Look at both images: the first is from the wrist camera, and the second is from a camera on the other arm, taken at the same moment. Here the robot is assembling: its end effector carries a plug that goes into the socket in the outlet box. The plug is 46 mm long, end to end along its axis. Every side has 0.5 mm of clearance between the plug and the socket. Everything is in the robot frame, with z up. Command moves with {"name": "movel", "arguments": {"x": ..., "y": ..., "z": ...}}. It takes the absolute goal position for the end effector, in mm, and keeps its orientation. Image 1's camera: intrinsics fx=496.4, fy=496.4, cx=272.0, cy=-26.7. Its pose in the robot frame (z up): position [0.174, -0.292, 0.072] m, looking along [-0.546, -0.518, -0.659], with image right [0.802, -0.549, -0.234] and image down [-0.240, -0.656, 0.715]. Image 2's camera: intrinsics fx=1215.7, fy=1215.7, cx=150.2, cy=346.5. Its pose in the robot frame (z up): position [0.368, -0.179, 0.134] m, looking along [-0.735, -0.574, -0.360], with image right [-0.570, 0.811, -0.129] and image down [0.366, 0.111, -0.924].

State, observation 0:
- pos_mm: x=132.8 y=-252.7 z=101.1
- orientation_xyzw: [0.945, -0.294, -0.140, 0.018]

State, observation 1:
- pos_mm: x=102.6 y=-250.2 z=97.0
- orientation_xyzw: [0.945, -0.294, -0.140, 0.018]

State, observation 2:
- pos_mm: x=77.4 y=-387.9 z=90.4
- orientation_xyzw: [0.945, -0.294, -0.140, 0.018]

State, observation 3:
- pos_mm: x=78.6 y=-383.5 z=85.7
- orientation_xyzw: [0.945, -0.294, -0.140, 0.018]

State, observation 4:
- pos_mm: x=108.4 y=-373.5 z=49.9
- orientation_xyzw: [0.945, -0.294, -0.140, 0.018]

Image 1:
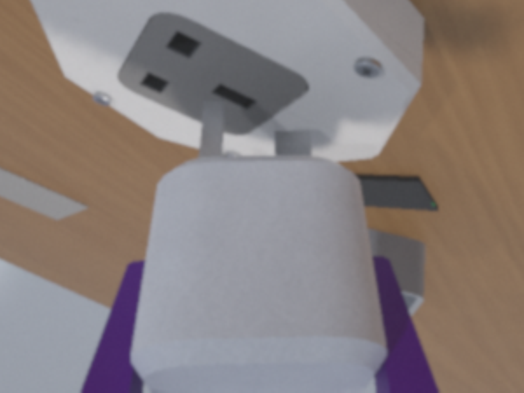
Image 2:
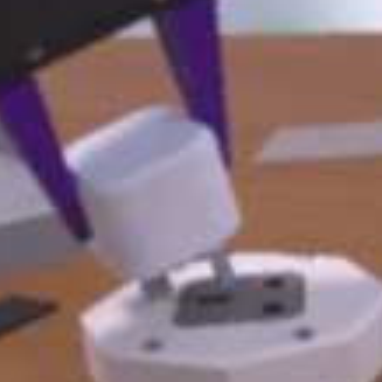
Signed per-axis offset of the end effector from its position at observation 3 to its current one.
x=29.8 y=10.0 z=-35.8

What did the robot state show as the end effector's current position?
x=108.4 y=-373.5 z=49.9

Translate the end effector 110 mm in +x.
{"name": "movel", "arguments": {"x": 218.4, "y": -373.5, "z": 49.9}}

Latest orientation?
[0.945, -0.294, -0.140, 0.018]
